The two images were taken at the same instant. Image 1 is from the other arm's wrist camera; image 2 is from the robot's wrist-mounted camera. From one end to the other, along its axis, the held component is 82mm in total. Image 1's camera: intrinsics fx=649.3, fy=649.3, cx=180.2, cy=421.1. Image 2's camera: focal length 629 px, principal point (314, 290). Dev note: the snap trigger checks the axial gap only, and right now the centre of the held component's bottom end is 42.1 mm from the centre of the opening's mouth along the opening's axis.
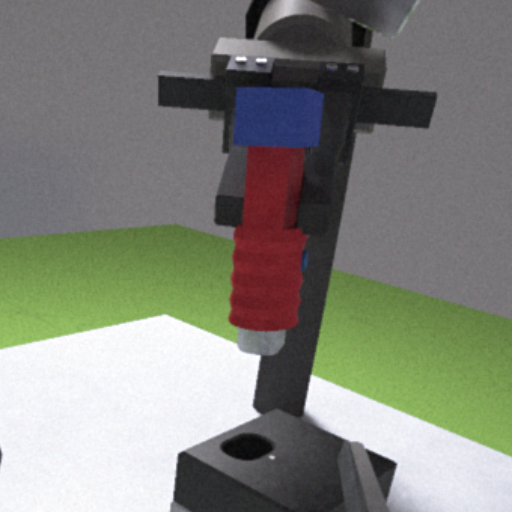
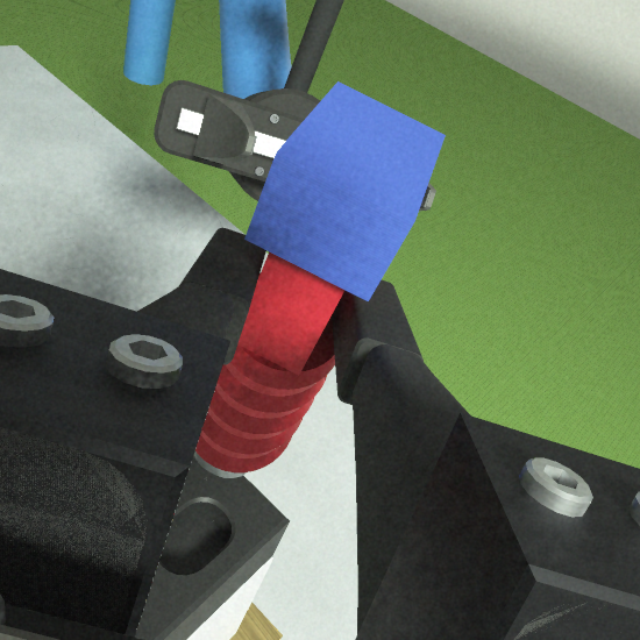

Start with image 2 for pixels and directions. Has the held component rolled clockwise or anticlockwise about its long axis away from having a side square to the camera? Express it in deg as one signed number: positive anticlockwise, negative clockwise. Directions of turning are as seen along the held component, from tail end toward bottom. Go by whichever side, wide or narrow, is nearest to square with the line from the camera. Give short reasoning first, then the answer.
Across its bottom, its midline runs from (203, 424) to (257, 452)
Square to the camera, that would run from (202, 425) to (258, 451)
So it's rolled about 2° clockwise
=> -2

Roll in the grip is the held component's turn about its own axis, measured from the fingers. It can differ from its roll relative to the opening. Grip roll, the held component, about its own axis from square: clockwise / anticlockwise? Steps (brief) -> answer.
Across its bottom, its midline runs from (203, 424) to (257, 452)
Square in the fingers, that would run from (201, 428) to (259, 448)
So it's rolled about 10° clockwise
=> Clockwise

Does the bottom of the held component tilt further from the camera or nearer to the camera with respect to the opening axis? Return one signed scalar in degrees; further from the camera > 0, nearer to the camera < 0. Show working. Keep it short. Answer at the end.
Bottom at (230, 438)
50 mm back along its center line: (301, 289)
If it were straight, that would be at (284, 278)
The difference has a component of 4.7 px nearer to the camera
At about 3.33 px/mm, that's 4.7 / 3.33 = 1.4 mm
Its tail end leans asin(1.4 / 50) = 2° that way, so its bottom points further from the camera
=> 2

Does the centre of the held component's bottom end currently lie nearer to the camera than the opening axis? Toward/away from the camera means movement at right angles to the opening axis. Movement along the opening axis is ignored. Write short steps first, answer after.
Image 2: bottom at (230, 438), opening at (194, 534)
Image 1: bottom at (260, 346), opening at (248, 446)
Let g be the gap along the axis, d the offset away from image 2's camera, and s the offset to the right in image 2
s ≈ 1.1 mm
In image 2 it looks 22.0 mm out along the axis: 0.48 g + 0.87 d - 0.01 s = 22.0
In image 1 it looks 36.3 mm out along the axis: 0.88 g - 0.47 d + 0.02 s = 36.3
Solving: g = 42.3 mm, d = 2.0 mm
=> No

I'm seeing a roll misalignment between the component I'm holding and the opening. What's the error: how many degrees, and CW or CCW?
23° CCW

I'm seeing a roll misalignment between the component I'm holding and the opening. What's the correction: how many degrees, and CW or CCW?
23° CW

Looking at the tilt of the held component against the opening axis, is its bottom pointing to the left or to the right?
Left

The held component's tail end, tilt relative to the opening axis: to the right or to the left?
Right

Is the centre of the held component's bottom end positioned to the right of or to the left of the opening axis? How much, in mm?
Right, 1.1 mm

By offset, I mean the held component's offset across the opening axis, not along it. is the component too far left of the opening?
no

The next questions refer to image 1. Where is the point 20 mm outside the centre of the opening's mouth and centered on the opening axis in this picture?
(255, 400)

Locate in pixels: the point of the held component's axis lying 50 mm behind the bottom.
(273, 200)

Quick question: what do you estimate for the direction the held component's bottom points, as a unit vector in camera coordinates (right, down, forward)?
[-0.03, 0.91, 0.42]

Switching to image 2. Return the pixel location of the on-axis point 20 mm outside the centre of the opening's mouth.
(207, 494)

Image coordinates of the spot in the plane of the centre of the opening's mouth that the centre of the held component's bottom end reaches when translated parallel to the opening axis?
(200, 529)

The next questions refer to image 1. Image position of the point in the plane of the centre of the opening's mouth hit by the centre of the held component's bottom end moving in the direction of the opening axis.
(244, 447)
